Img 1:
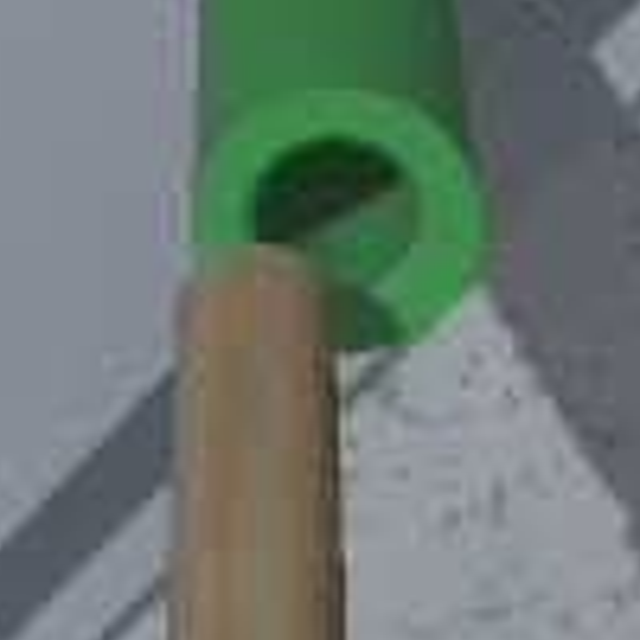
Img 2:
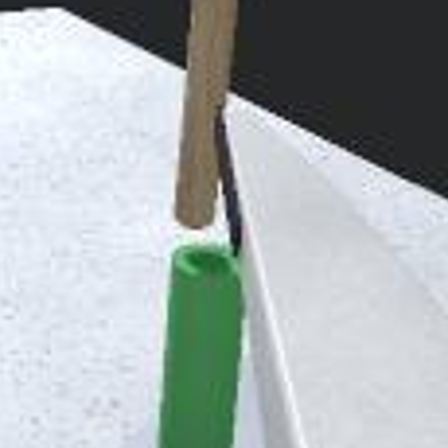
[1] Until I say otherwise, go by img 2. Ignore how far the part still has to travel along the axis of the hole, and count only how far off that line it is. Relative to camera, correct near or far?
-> Far
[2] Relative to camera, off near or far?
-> Near
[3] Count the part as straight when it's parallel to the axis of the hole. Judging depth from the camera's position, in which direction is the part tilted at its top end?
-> Toward the camera's position
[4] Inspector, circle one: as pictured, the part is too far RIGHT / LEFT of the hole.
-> Left
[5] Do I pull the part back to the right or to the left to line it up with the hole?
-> right
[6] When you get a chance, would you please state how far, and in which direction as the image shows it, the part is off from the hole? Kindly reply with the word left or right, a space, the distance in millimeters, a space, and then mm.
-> left 3.2 mm
